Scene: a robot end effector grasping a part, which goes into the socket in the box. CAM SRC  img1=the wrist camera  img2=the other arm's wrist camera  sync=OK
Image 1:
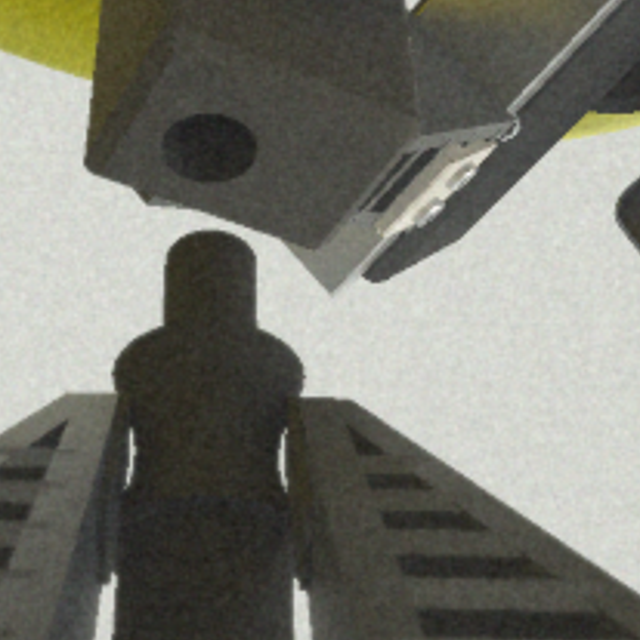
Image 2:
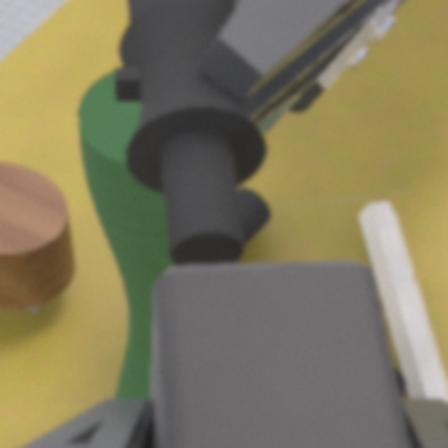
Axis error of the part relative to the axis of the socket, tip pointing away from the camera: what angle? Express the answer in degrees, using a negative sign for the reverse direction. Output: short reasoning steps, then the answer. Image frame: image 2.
Tip at (207, 253)
30 mm back along its center line: (186, 55)
If it were straight, that would be at (186, 55)
The difference has a component of 0.0 px closer to the camera
At about 5.73 px/mm, that's 0.0 / 5.73 = 0.0 mm
Its rear end leans asin(0.0 / 30) = 0° that way
So: 0
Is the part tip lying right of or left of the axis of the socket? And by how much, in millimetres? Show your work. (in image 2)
Tip at (207, 253), socket at (243, 347)
Gap along the axis ≈ 11.1 mm
Pushed straight in, it lands at (216, 340)
Its miss has a component of 25.9 px left
Scale that way ≈ 9.32 px/mm
Offset = 25.9 / 9.32 = 2.8 mm
So: Left, 2.8 mm
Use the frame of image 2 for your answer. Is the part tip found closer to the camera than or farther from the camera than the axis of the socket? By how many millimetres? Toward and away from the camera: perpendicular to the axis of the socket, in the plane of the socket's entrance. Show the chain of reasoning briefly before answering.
Image 2: tip at (207, 253), socket at (243, 347)
Image 1: tip at (210, 258), socket at (209, 149)
Let g be the gap along the axis, d the offset away from image 2's camera, and s the offset to the right in image 2
s ≈ -2.8 mm
In image 2 it looks 10.8 mm out along the axis: 0.88 g - 0.48 d - 0.01 s = 10.8
In image 1 it looks 0.4 mm across the axis (right is positive): -0.84 d + 0.54 s = 0.4
Solving: g = 11.0 mm, d = -2.3 mm
So: Closer, 2.3 mm
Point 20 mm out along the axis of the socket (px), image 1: (205, 307)
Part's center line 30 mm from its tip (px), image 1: (205, 541)
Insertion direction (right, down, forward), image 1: [0.02, -0.76, 0.65]
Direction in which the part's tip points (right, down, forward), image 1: [0.02, -0.76, 0.65]
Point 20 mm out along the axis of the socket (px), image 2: (225, 199)
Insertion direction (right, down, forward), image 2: [0.12, 0.86, -0.50]
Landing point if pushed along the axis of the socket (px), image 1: (212, 175)
